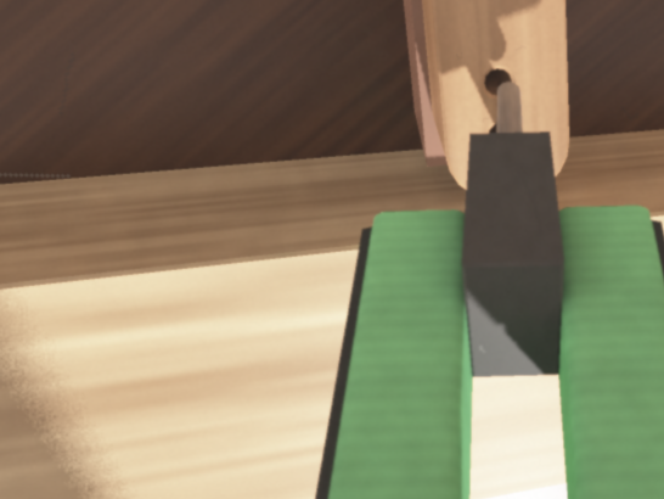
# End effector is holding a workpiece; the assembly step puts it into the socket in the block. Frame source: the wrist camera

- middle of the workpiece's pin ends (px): (509, 115)
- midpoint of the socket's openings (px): (500, 109)
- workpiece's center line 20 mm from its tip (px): (511, 218)
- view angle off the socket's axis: 20°
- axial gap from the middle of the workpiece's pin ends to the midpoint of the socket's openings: 2.9 mm
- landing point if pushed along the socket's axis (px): (505, 110)
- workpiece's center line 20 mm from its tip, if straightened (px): (546, 167)
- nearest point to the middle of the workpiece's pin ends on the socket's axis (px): (504, 115)

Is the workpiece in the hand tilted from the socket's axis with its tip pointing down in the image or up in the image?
up

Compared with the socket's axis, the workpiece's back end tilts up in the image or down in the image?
down

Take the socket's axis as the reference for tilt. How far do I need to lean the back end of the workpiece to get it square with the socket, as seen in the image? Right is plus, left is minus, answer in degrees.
10°
